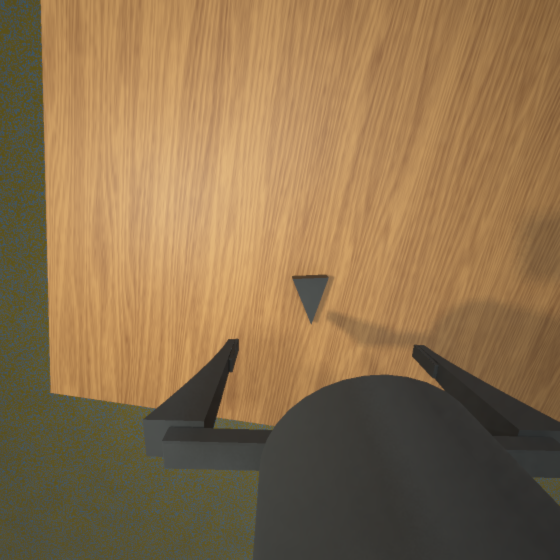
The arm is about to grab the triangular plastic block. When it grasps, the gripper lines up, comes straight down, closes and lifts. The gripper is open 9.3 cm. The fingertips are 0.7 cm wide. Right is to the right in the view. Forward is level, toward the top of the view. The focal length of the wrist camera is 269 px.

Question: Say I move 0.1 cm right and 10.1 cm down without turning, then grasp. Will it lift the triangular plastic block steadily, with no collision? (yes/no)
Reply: no
